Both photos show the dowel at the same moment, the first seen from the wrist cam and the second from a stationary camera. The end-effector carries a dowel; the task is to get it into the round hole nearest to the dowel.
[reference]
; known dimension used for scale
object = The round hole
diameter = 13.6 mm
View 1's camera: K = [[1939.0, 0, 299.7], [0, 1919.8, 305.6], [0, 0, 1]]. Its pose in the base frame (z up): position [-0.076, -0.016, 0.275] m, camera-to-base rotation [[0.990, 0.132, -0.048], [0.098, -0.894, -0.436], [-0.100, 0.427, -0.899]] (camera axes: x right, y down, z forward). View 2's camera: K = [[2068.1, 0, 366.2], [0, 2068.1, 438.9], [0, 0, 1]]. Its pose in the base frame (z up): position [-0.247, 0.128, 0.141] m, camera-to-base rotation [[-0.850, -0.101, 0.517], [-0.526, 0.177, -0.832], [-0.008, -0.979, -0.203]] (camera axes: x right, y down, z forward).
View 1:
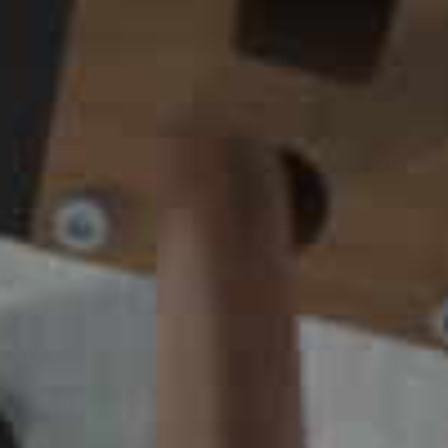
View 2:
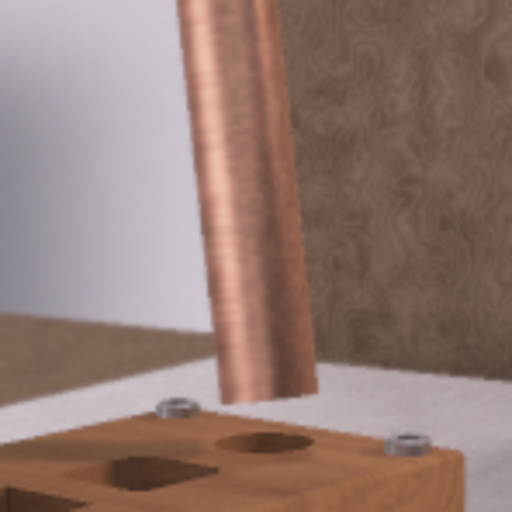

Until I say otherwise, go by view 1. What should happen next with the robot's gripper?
Tilt the dowel's tail end 9° to the left, pivoting on its tip. Shift the dowel 5 mm to the right and 3 mm further from the camera. Then guide it straight in.
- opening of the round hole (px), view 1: [267, 202]
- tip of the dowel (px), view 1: [224, 185]
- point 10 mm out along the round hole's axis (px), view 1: [256, 239]
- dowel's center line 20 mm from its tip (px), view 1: [225, 275]
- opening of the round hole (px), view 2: [264, 442]
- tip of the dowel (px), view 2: [269, 397]
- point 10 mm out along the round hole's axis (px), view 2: [263, 370]
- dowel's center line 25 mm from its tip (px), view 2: [248, 208]
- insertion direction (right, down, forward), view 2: [0.01, 0.98, 0.20]
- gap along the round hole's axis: 7 mm
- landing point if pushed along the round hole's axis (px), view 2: [270, 451]
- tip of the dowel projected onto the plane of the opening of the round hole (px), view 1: [233, 160]
